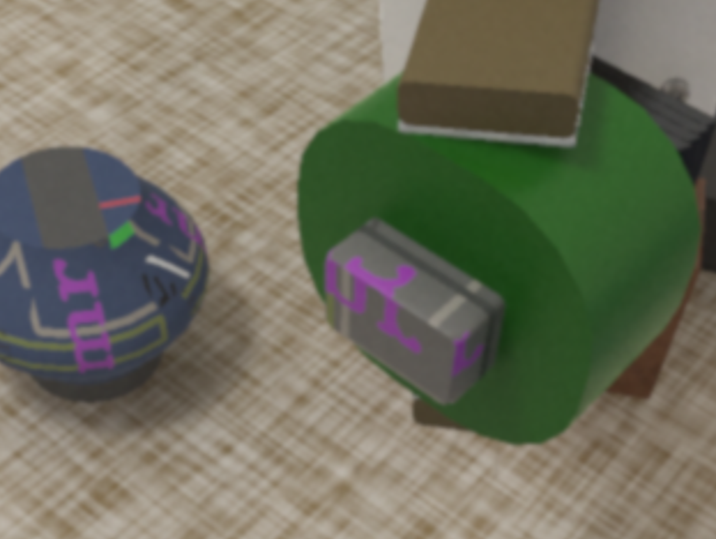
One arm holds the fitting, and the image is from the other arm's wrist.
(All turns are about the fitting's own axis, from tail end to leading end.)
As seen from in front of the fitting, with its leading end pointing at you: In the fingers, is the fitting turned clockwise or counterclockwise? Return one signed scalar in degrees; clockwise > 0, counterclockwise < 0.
6.6
